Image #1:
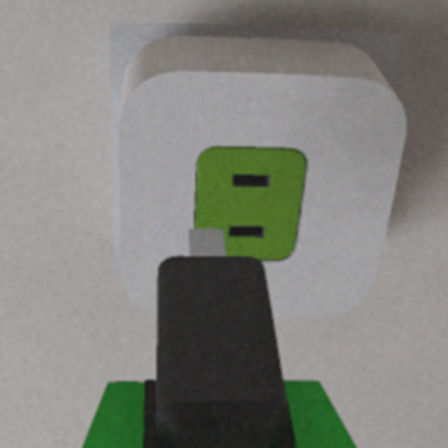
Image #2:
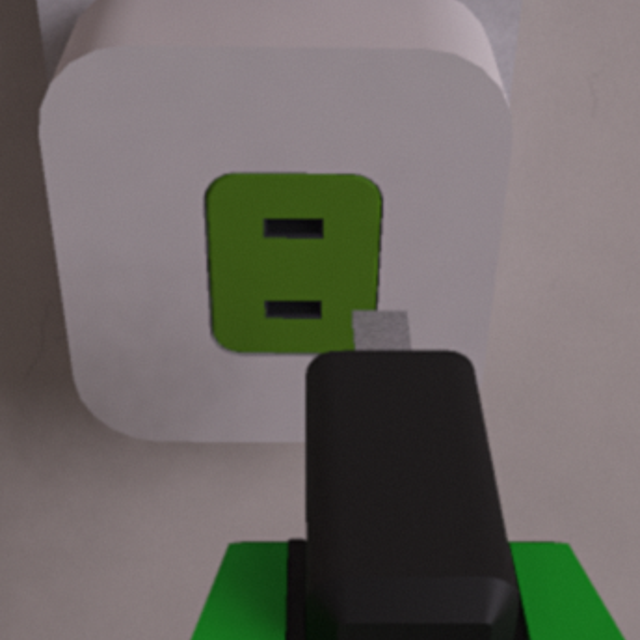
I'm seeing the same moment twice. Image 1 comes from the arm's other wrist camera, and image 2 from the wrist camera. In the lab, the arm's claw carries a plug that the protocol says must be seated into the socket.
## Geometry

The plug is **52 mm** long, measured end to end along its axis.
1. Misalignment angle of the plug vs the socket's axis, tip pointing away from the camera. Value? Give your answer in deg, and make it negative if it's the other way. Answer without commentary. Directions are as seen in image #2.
1
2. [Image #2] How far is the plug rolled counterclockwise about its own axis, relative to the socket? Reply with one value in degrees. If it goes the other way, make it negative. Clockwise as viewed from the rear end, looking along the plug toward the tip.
1
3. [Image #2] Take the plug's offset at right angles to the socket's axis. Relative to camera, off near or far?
Far
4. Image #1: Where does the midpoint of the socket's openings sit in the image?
[248, 206]
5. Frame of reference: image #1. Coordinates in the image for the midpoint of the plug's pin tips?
[204, 259]
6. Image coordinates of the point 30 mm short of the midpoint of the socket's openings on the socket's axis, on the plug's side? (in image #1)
[264, 296]
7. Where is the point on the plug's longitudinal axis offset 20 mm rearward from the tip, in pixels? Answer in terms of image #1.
[209, 330]
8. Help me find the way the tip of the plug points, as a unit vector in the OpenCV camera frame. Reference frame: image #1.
[0.01, -0.62, 0.78]
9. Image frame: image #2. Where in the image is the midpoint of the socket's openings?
[293, 269]
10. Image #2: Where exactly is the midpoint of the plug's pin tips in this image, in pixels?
[377, 358]
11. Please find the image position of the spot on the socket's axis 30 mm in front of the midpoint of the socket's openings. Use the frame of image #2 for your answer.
[290, 413]
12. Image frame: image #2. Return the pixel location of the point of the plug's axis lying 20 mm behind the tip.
[387, 468]
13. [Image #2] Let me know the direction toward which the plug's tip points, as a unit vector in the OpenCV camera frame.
[-0.01, -0.61, 0.79]
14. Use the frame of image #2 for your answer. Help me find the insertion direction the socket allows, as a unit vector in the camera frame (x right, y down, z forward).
[0.00, -0.61, 0.79]
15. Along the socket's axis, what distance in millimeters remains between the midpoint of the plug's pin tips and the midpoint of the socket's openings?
19.2 mm
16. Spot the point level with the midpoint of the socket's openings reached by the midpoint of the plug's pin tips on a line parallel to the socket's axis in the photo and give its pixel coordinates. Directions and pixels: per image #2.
[371, 271]
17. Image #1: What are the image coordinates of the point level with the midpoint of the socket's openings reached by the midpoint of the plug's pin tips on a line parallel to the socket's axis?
[199, 205]
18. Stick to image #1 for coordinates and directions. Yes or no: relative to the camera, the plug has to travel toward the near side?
No
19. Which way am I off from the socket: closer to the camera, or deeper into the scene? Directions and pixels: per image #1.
Closer to the camera.
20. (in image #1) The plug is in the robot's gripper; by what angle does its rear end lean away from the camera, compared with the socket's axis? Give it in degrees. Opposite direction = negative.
0
